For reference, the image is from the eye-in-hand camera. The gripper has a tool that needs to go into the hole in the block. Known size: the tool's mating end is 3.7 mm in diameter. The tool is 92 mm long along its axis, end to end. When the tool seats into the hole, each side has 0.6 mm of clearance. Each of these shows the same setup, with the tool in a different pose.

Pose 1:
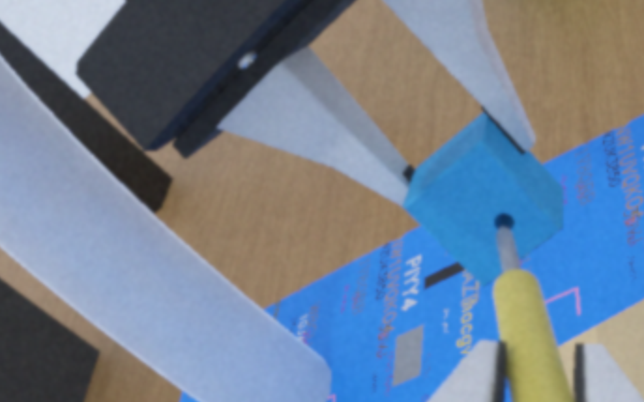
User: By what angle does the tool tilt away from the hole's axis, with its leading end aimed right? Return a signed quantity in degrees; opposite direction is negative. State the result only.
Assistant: -7

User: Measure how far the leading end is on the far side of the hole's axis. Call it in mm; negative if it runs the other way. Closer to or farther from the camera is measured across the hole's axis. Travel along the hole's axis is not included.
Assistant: -5.8

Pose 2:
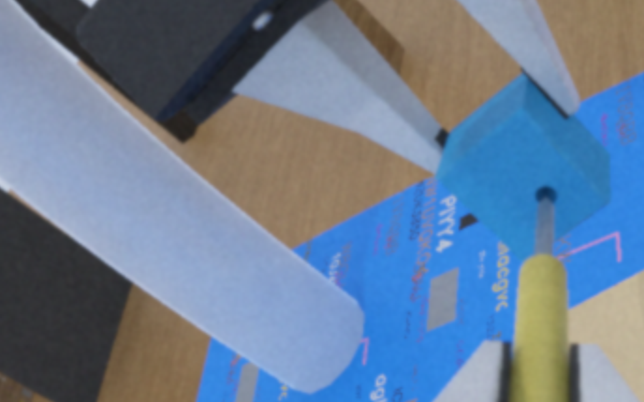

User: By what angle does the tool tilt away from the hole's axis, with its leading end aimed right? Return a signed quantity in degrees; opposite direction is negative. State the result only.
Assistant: -2

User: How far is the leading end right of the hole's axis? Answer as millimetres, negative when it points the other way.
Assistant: 0.0

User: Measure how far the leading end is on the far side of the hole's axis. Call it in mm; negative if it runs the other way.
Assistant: 0.5

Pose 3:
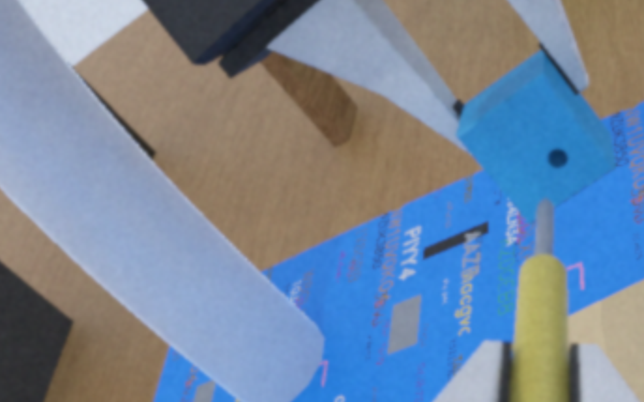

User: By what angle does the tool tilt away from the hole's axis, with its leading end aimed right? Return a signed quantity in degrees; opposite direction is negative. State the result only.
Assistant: 0

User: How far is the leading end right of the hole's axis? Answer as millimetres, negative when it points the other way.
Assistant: -2.5

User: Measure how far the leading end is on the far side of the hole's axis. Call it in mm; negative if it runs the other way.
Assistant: 1.9

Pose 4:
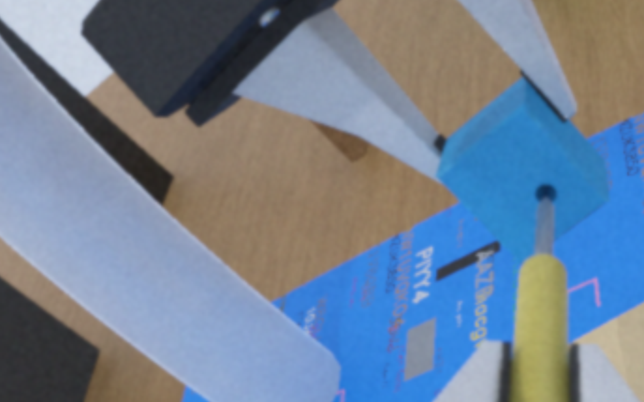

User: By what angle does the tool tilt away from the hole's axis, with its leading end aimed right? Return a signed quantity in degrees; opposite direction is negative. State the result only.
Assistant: 0

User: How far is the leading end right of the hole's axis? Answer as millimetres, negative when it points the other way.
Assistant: 0.0

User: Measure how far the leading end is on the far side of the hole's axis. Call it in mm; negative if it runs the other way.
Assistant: 0.0

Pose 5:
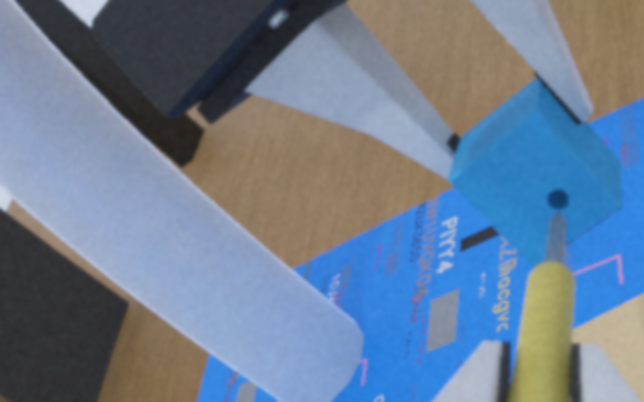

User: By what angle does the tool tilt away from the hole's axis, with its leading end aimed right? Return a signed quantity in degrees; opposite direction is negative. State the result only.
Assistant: 1

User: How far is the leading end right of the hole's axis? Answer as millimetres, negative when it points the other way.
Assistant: 0.4

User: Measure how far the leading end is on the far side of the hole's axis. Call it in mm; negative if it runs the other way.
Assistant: 3.3

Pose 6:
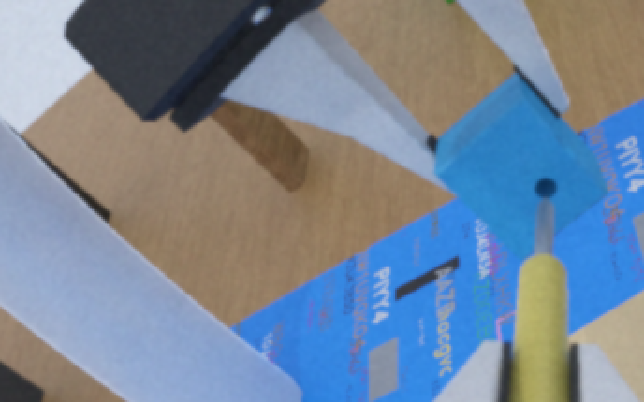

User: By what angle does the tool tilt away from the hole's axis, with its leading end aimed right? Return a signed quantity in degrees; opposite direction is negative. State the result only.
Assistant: 5

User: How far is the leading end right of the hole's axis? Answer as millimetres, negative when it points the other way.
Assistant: -0.4

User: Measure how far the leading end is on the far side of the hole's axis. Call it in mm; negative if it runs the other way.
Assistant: 1.6
